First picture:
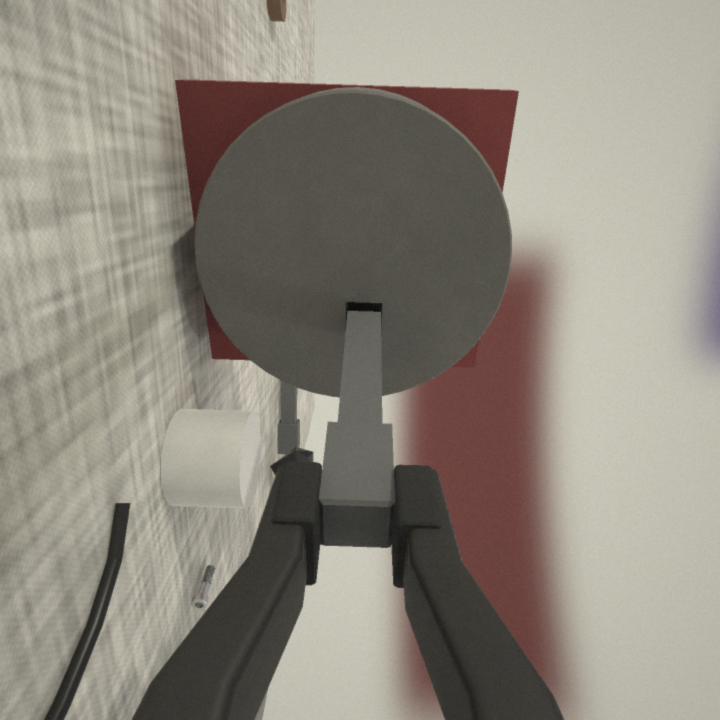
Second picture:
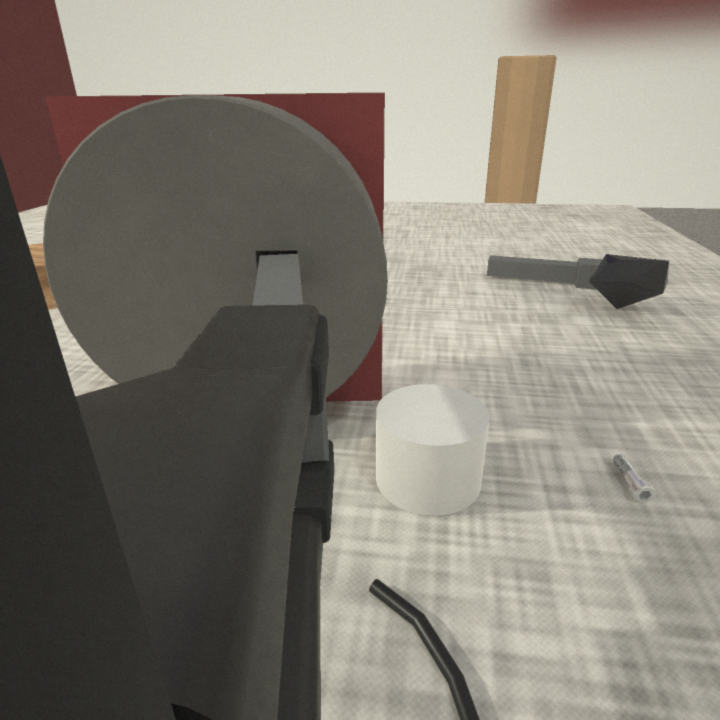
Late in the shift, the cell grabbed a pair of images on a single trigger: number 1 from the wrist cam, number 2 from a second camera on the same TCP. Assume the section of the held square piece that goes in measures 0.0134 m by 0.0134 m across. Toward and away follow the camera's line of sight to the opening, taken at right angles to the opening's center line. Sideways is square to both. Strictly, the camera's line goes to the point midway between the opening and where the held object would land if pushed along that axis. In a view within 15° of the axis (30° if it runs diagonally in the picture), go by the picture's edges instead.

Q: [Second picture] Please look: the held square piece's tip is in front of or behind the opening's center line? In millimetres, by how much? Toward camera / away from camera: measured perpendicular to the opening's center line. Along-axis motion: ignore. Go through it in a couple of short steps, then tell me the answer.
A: The second picture: tip at [280, 273], opening at [278, 271]
The first picture: tip at [363, 325], opening at [363, 319]
Let g be the gap along the axis, d the offset away from the second picture's camera, and s the offset to the right in the second picture
s ≈ 1.1 mm
In the second picture it looks 0.2 mm out along the axis: 0.32 g + 0.95 d - 0.01 s = 0.2
In the first picture it looks 2.5 mm out along the axis: 0.42 g - 0.38 d + 0.82 s = 2.5
Solving: g = 3.1 mm, d = -0.8 mm
=> in front, 0.8 mm
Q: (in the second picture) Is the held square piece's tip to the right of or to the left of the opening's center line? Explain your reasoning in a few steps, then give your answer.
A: Tip at [280, 273], opening at [278, 271]
Gap along the axis ≈ 3.2 mm
Pushed straight in, it lands at [281, 270]
Its miss has a component of 3.1 px to the right
Scale that way ≈ 2.81 px/mm
Offset = 3.1 / 2.81 = 1.1 mm
=> right
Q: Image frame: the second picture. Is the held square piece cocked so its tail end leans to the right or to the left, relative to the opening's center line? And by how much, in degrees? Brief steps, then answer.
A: Tip at [280, 273]
20 mm back along its center line: [280, 291]
If it were straight, that would be at [273, 291]
The difference has a component of 6.3 px to the right
At about 3.15 px/mm, that's 6.3 / 3.15 = 2.0 mm
Its tail end leans asin(2.0 / 20) = 6° that way, so its tip points to the left
=> right, 6 deg
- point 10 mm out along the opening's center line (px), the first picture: [363, 330]
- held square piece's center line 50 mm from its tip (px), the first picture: [360, 405]
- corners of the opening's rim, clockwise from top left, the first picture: [345, 302], [382, 303], [380, 335], [345, 334]
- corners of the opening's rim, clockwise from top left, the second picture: [255, 251], [297, 250], [299, 290], [259, 291]
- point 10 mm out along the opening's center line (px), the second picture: [274, 279]
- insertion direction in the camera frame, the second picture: [-0.03, -0.45, 0.89]
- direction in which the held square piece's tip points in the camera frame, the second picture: [-0.13, -0.45, 0.88]
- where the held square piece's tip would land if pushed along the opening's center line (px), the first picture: [363, 322]
